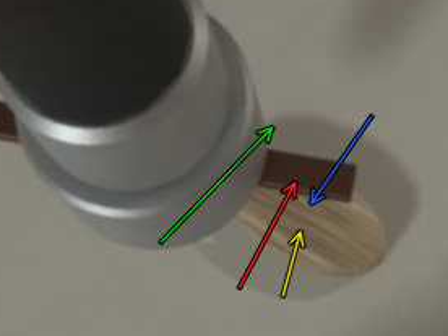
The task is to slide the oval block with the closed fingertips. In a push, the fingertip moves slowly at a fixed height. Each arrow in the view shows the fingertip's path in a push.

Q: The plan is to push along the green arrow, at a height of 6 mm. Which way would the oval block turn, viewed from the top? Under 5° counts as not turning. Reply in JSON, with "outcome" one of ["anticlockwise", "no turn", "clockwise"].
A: {"outcome": "clockwise"}
